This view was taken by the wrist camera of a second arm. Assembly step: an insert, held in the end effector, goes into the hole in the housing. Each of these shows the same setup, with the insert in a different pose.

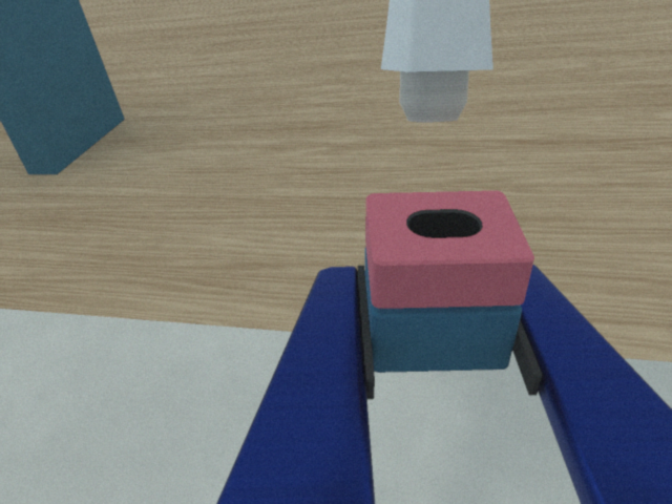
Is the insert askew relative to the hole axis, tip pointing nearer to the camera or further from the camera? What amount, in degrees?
17° nearer
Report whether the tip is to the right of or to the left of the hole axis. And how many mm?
3 mm left
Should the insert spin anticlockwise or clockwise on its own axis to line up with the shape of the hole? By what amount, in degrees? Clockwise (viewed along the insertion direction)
14° clockwise
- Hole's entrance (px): [444, 223]
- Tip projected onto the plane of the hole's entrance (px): [426, 187]
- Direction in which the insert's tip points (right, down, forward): [0.01, 0.94, 0.33]

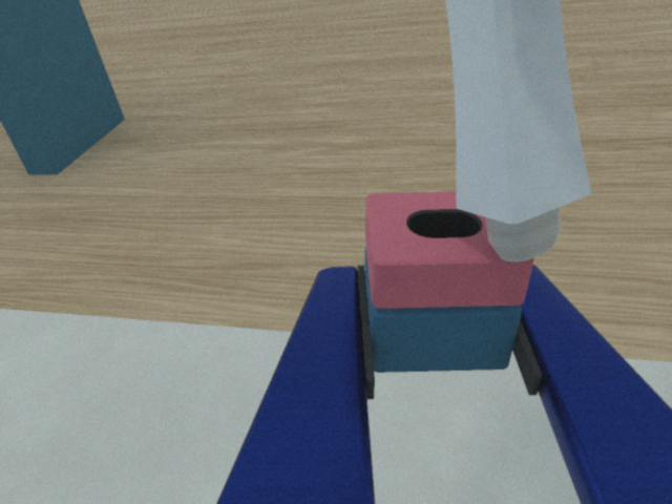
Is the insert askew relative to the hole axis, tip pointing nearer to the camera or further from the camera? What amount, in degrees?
12° nearer
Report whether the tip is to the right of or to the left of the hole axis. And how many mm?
12 mm right
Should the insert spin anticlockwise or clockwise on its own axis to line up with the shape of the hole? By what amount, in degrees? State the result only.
26° clockwise
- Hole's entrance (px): [444, 223]
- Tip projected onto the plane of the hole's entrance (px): [525, 256]
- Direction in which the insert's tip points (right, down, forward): [0.21, 0.91, 0.35]

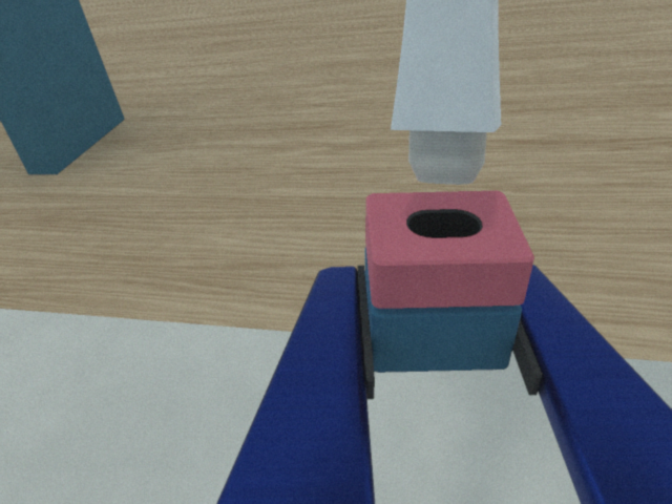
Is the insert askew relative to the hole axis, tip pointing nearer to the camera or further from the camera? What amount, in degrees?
20° nearer
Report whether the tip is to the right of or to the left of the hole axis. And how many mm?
1 mm left
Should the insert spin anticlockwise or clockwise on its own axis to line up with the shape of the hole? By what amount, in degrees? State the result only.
20° anticlockwise
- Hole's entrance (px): [444, 223]
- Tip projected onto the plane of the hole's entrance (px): [439, 230]
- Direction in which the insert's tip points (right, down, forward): [0.01, 0.96, 0.29]
